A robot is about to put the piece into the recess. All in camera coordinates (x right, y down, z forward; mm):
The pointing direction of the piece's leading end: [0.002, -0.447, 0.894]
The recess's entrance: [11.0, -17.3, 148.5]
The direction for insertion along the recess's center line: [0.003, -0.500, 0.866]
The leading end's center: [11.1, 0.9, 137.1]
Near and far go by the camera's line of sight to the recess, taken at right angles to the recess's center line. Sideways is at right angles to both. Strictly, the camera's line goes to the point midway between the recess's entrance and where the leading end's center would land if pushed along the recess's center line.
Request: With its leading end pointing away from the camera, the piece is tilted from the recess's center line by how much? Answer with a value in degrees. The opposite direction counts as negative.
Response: 3

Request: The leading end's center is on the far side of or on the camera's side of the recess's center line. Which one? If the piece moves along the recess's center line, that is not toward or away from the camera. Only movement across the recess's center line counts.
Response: Far side

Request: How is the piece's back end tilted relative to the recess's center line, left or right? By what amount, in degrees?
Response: Right, 1°

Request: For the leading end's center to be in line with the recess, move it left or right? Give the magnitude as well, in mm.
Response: Right, 1.5 mm
